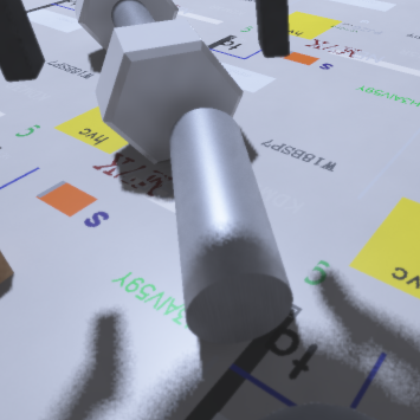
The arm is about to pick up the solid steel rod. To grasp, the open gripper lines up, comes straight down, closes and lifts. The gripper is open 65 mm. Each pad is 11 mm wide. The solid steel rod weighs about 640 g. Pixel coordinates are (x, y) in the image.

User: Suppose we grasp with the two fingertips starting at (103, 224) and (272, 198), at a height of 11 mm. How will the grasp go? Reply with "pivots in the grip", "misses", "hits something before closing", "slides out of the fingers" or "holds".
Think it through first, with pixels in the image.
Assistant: Way in: clear.
The fingers overlap it by 22 mm from their tips.
Width at the pads: 32 mm
Once gripped, the pads press on it head-on.
Weight: about 640 g
Center of mass: (220, 207), 7 mm horizontally from the middle of where it's gripped
The pads can hold that.
Answer: holds
